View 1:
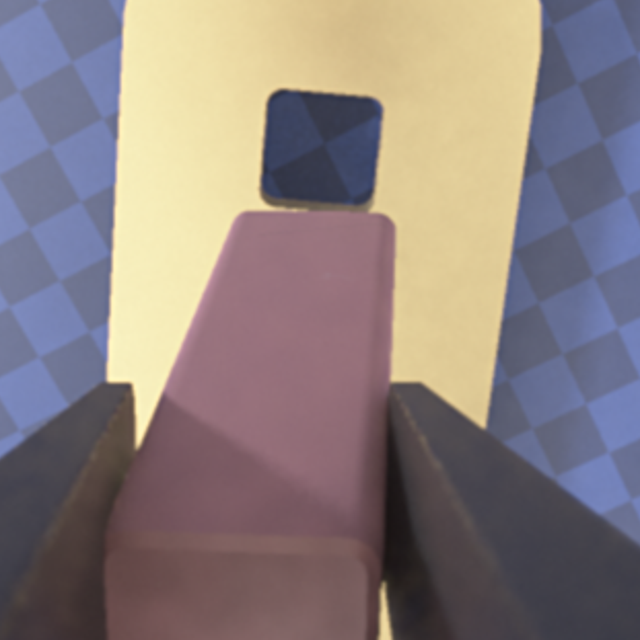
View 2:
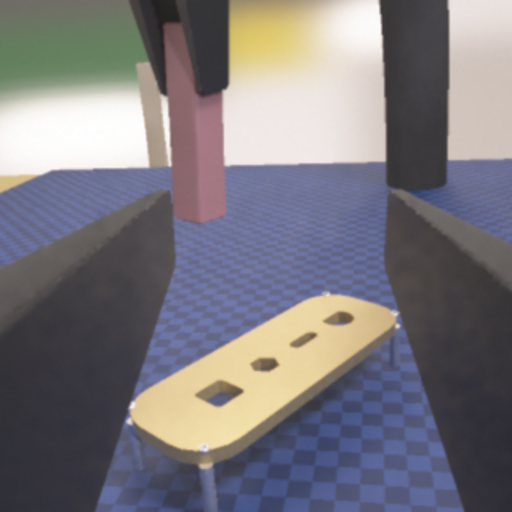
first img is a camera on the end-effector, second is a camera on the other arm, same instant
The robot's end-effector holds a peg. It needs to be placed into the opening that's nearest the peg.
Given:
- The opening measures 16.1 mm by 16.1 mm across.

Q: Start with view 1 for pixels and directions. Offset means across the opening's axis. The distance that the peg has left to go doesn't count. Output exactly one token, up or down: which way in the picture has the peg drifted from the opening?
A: up

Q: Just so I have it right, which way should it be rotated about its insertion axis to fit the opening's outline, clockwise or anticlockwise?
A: Clockwise

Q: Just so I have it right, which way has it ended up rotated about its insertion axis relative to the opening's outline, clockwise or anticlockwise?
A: Anticlockwise

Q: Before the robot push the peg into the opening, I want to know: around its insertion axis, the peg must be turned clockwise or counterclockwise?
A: Clockwise

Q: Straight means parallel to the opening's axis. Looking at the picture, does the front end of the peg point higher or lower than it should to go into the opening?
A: higher

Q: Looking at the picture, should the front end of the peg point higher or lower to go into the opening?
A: lower

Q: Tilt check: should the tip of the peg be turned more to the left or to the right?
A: left
